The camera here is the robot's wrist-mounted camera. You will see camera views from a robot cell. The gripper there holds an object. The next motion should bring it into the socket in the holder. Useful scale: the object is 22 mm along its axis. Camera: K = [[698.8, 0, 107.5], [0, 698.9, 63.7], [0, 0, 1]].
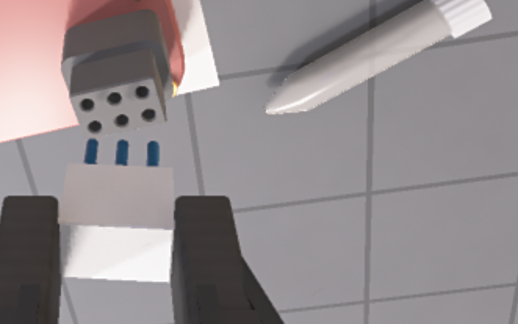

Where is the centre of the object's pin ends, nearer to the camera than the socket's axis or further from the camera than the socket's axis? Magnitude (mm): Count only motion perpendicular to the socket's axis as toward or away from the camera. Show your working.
Tip at [122, 156], socket at [118, 110]
Gap along the axis ≈ 10.2 mm
Pushed straight in, it lands at [121, 120]
Its miss has a component of 10.1 px further from the camera
Scale that way ≈ 4.48 px/mm
Offset = 10.1 / 4.48 = 2.3 mm
Answer: further, 2.3 mm

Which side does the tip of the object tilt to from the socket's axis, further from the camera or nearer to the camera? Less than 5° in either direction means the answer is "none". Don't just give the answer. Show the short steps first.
If it were straight, the object would be seen about 39° from end-on
It's seen about 40° from end-on
Its back end leans 40 - 39 = 1° further from the camera, so its tip points nearer to the camera
Answer: none

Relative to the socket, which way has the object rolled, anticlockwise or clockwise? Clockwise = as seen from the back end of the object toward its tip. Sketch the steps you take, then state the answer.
Across its tip, its midline runs from [88, 154] to [156, 157]
Matched to the socket, that would run from [90, 161] to [155, 150]
So it's rolled about 16° clockwise
Answer: clockwise
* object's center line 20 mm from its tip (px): [116, 244]
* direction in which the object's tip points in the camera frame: [0.07, -0.53, 0.85]
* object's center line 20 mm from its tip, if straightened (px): [125, 244]
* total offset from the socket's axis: 2.3 mm
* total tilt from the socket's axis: 4°
